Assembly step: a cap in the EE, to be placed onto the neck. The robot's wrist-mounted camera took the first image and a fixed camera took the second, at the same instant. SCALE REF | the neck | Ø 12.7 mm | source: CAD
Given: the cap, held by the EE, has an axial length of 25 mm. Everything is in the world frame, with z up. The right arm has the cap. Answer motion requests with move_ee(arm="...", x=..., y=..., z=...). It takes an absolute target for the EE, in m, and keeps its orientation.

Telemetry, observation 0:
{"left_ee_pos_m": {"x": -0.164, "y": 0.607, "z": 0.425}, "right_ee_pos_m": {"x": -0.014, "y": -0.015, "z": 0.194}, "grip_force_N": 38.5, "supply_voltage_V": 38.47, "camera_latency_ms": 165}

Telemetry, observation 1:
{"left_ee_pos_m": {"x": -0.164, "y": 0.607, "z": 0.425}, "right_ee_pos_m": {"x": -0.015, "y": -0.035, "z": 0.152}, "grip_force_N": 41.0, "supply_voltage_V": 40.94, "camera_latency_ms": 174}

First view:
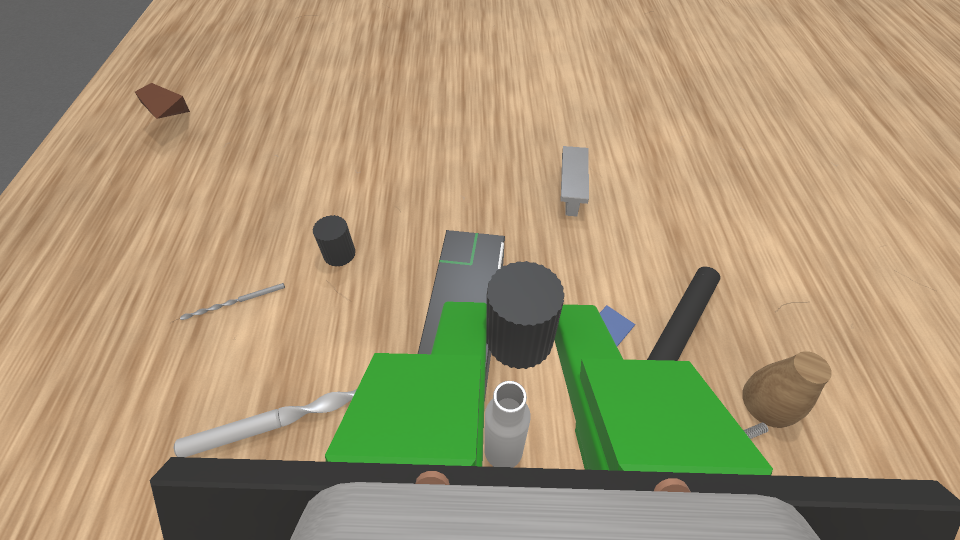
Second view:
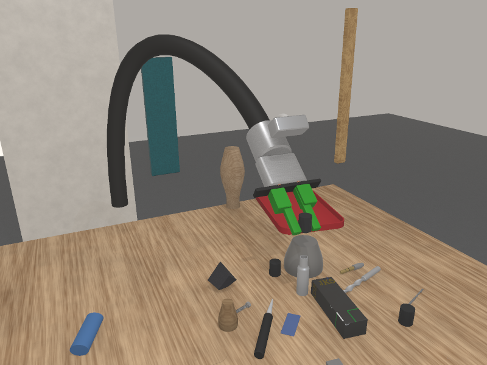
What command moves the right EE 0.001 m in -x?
move_ee(arm="right", x=-0.016, y=-0.035, z=0.152)
